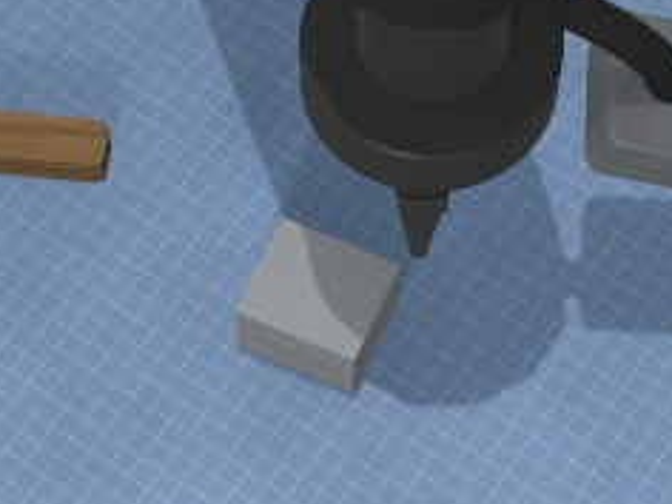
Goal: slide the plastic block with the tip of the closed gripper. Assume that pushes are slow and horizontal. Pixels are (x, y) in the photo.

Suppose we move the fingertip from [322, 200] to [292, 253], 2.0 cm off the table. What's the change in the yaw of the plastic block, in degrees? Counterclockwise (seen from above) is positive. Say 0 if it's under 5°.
18

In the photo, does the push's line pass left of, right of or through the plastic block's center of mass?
Left of it

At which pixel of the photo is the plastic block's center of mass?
[318, 306]

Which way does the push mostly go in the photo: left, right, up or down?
down
